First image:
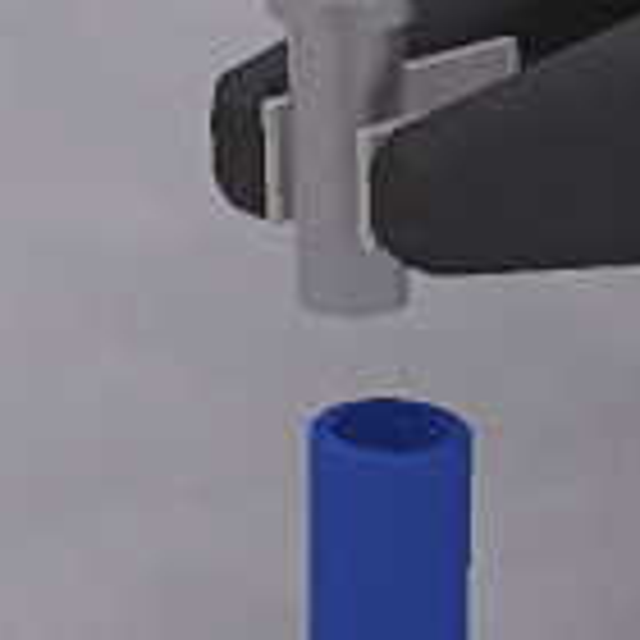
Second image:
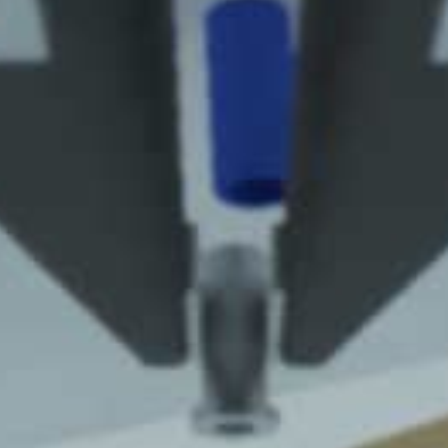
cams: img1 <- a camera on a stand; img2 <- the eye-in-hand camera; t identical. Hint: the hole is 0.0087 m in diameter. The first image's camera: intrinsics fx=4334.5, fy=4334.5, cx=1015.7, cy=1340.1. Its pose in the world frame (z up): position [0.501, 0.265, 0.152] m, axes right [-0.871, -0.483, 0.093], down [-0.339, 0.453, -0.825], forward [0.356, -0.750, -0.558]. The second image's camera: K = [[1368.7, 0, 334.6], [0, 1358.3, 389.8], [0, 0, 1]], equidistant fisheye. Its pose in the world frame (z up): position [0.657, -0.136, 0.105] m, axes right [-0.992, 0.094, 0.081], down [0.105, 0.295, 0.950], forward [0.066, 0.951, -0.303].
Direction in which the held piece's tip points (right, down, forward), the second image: [-0.03, -0.95, 0.31]
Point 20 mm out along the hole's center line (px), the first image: (394, 159)
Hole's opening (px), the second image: (258, 191)
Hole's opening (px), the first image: (391, 427)
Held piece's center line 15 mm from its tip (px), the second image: (234, 368)
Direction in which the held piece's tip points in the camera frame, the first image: [-0.05, 0.85, 0.53]
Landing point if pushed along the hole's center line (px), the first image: (352, 413)

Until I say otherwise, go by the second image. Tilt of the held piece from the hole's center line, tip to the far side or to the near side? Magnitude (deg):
0 degrees
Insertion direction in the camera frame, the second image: [-0.08, -0.95, 0.30]

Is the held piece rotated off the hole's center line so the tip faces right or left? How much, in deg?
3 degrees right
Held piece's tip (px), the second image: (234, 256)
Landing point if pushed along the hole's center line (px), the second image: (230, 194)
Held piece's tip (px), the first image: (353, 298)
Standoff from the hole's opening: 8.8 mm
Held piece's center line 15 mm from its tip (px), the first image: (346, 90)
